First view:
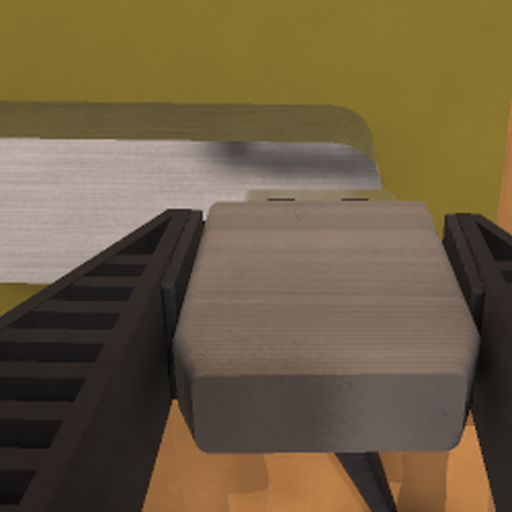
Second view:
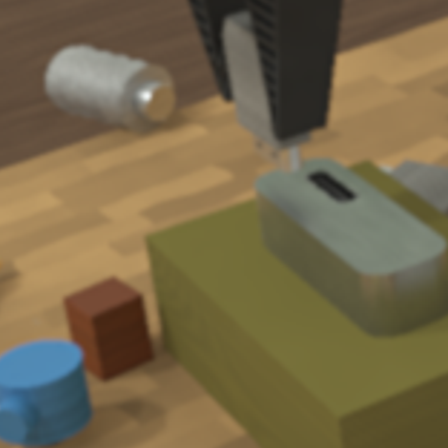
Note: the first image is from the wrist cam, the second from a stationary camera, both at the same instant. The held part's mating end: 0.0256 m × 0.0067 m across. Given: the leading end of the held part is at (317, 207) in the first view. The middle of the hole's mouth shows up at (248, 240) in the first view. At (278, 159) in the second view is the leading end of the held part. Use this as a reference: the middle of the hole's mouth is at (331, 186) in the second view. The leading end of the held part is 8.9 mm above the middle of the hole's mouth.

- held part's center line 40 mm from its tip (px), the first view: (327, 377)
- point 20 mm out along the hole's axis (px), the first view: (234, 304)
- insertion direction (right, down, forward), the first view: [0.02, -0.37, 0.93]
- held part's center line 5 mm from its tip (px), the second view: (276, 144)
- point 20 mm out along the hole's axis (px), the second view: (323, 129)
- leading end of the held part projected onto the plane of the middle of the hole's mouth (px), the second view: (282, 184)
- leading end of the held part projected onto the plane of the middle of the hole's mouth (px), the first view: (317, 184)

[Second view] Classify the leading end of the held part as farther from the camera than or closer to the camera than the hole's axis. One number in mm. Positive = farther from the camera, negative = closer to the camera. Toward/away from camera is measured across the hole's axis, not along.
+7.0

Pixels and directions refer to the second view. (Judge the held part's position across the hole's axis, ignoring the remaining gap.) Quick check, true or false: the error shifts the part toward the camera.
False

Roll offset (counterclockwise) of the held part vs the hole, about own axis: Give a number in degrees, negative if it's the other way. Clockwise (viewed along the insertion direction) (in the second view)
0

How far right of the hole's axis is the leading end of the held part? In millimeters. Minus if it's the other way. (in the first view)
+10.6

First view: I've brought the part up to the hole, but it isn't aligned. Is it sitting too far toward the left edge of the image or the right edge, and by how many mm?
The right edge, 10.6 mm
